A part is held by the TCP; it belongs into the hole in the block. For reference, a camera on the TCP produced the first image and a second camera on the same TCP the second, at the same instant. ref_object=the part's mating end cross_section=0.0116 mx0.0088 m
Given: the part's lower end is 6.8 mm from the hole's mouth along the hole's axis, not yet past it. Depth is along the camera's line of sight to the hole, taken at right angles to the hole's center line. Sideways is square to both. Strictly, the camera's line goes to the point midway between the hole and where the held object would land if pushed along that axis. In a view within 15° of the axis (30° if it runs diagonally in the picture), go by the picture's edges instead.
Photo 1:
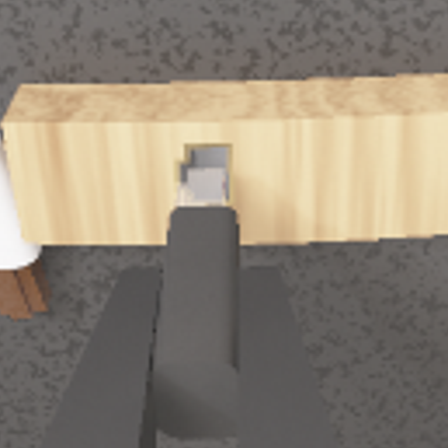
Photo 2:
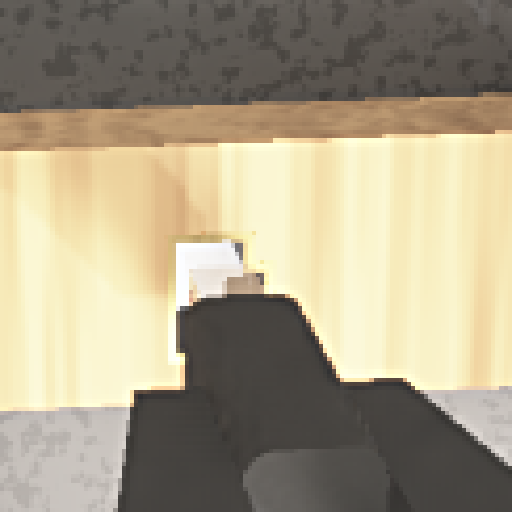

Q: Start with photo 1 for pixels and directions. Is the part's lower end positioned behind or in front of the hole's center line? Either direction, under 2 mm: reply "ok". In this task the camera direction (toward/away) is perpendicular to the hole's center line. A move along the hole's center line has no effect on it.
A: ok
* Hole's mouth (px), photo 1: [209, 175]
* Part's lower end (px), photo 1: [208, 194]
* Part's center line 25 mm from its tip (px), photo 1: [203, 277]
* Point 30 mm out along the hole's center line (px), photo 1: [203, 271]
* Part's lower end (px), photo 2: [220, 319]
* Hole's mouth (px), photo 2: [210, 298]
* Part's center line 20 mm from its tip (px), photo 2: [250, 389]
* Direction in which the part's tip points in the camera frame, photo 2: [-0.08, -0.34, 0.94]
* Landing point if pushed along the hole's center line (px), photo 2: [210, 298]
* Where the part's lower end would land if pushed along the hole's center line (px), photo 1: [209, 175]
